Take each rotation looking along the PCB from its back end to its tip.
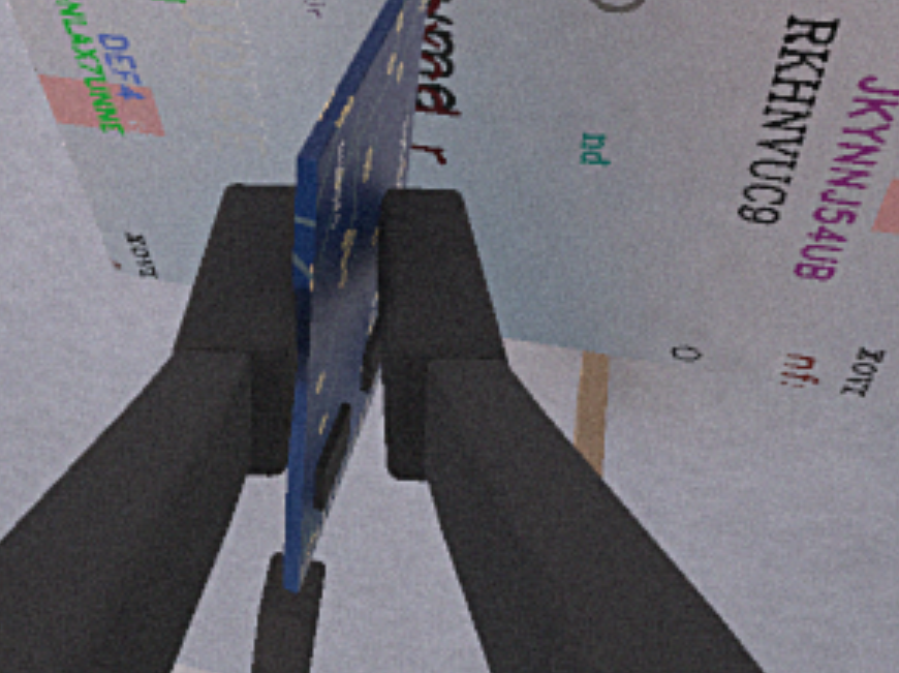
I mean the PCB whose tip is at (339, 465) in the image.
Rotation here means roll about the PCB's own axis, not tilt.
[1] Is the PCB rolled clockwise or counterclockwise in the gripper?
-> Clockwise
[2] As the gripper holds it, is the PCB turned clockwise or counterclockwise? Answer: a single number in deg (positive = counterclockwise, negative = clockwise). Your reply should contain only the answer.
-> -18.6
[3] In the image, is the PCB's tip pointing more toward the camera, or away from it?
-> Away
